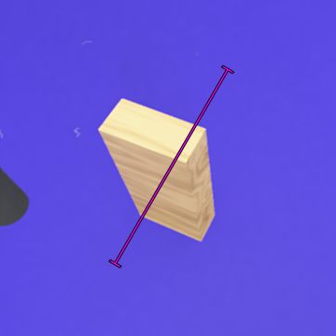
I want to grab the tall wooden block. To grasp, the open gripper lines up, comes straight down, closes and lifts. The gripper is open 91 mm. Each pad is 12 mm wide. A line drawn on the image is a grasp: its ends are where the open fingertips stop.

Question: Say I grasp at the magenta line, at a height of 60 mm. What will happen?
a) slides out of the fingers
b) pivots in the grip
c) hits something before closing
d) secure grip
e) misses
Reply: d
